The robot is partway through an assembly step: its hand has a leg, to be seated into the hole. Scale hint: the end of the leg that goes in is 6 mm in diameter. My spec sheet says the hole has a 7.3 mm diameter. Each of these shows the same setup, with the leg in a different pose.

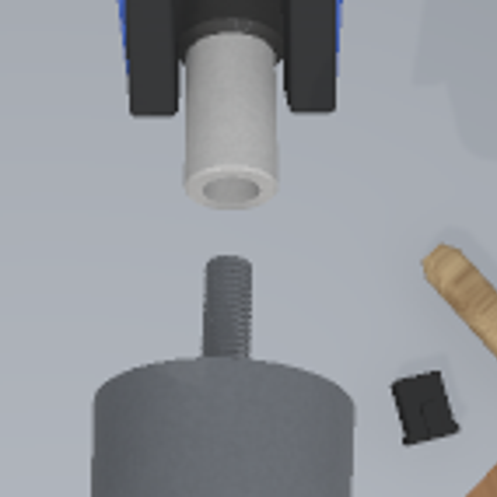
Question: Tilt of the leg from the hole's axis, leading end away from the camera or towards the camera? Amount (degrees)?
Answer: 5° away
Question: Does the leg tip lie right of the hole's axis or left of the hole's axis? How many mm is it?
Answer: 0.4 mm left
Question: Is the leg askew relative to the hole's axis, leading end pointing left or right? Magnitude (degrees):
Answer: 2° right
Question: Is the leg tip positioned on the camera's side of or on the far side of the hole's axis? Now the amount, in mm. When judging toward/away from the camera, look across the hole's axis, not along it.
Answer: 0.0 mm
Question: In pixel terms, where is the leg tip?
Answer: [228, 265]
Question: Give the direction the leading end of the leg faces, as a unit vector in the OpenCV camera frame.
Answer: [0.03, -0.91, 0.41]

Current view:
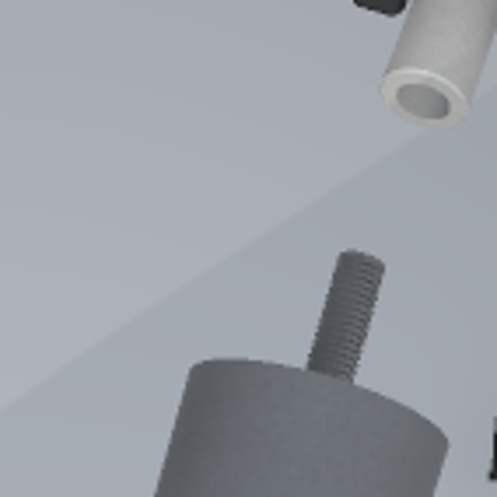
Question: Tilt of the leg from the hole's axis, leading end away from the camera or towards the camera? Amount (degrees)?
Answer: 6° towards
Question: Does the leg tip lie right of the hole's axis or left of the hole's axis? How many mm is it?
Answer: 0.3 mm left
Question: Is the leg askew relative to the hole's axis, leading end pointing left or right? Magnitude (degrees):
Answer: 4° left
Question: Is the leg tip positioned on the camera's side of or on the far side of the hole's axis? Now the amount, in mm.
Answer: 1.2 mm to the camera's side
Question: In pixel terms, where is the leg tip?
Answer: [362, 261]
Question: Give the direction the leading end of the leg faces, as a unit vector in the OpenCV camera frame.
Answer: [0.29, -0.91, 0.28]

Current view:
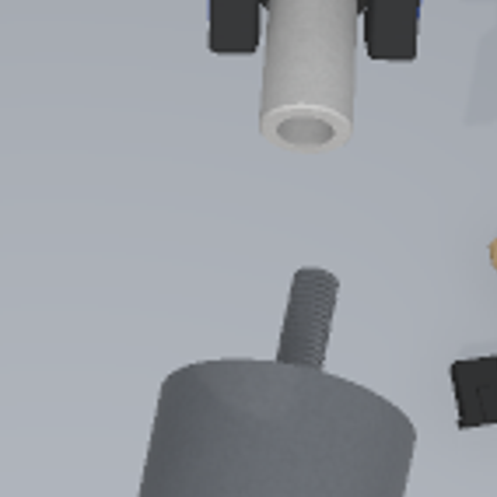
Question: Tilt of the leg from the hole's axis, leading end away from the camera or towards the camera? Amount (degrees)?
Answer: 6° away
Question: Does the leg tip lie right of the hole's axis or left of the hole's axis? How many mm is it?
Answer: 2.5 mm right
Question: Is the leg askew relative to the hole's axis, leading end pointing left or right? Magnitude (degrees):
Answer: 7° right
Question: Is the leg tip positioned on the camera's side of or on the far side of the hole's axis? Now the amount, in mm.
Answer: 5.2 mm to the far side
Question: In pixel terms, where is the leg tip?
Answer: [316, 278]
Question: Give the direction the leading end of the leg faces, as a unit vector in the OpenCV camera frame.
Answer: [0.21, -0.89, 0.41]

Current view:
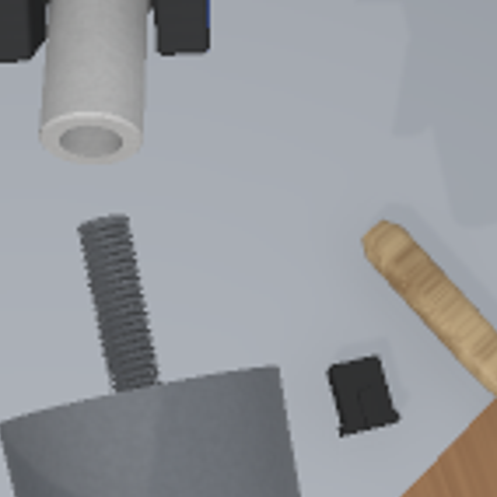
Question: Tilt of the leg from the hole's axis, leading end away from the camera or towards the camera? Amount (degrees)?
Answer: 14° towards
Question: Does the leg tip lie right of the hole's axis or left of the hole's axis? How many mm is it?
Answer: 1.8 mm right
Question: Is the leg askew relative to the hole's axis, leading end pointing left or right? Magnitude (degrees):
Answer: 13° left
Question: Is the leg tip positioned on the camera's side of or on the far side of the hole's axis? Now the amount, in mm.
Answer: 3.0 mm to the camera's side
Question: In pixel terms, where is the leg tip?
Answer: [103, 222]
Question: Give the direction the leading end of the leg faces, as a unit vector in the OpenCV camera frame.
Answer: [-0.21, -0.98, 0.07]

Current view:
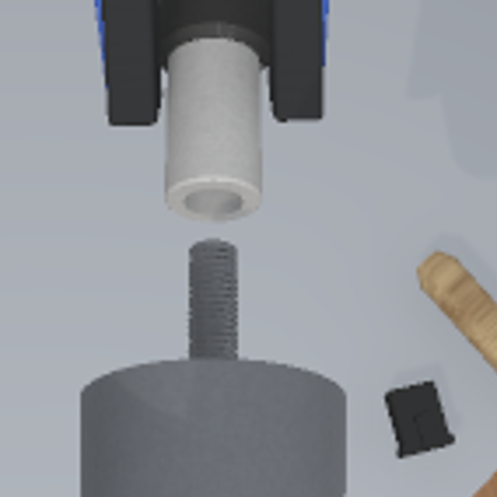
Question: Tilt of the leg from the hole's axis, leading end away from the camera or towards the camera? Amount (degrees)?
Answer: 0°
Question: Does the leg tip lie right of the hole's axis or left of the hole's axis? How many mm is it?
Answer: 0.0 mm
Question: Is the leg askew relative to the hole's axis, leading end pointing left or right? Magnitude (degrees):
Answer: 0°
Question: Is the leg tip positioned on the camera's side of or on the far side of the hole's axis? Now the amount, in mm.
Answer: 0.0 mm
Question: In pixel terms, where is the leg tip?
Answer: [213, 249]
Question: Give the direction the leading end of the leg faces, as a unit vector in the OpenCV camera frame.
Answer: [0.00, -0.94, 0.33]

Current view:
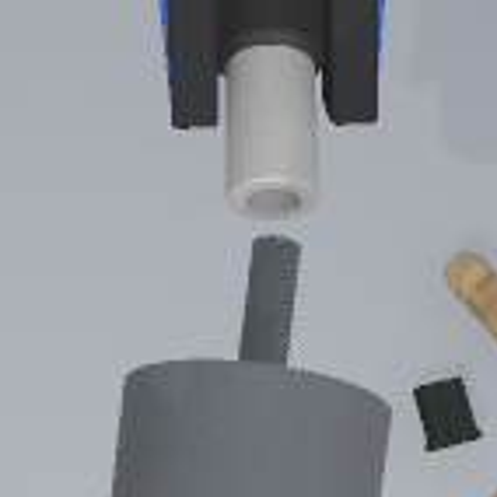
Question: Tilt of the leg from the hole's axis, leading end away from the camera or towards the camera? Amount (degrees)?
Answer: 2° towards
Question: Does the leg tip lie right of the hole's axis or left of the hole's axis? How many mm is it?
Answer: 0.3 mm right
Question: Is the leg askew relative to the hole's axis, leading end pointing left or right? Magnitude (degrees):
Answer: 8° right
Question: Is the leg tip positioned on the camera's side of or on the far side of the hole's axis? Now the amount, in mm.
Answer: 8.7 mm to the camera's side
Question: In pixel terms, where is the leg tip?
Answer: [276, 244]
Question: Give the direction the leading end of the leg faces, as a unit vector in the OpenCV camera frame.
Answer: [0.13, -0.95, 0.29]

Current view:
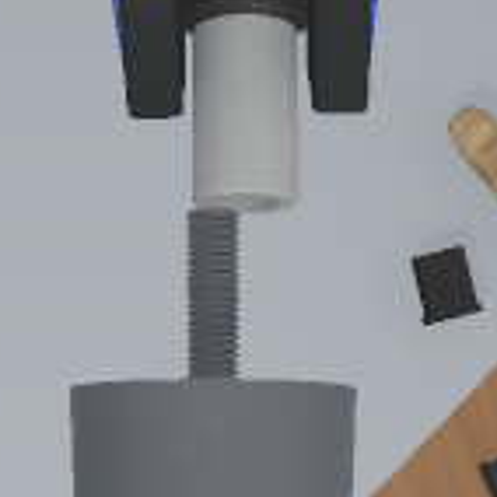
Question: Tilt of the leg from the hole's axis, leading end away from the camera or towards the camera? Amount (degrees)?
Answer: 1° away
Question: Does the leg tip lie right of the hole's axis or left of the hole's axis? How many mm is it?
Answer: 3.6 mm left
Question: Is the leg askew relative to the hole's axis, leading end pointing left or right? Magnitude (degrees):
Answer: 0°
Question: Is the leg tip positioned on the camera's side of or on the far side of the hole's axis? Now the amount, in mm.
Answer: 2.9 mm to the camera's side
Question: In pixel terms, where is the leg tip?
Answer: [213, 212]
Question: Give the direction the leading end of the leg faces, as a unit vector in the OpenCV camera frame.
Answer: [0.00, -1.00, 0.09]

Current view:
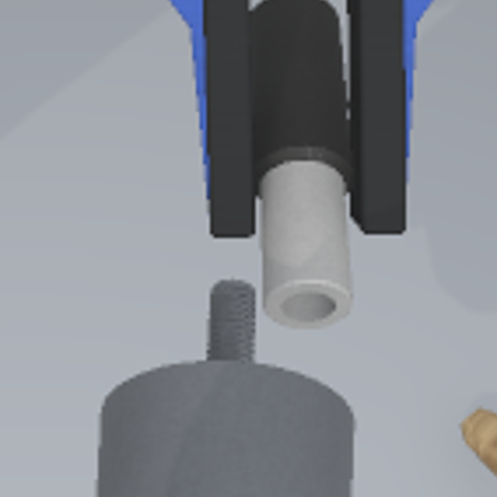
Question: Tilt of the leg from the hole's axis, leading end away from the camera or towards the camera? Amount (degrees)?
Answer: 0°
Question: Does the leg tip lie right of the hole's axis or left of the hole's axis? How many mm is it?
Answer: 9.8 mm left
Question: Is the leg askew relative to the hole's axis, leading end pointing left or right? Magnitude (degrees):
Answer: 3° right
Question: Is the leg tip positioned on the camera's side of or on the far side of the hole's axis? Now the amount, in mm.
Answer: 5.8 mm to the camera's side
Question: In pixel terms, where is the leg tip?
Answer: [233, 290]
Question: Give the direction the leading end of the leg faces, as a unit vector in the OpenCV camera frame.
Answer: [0.04, -0.86, 0.50]
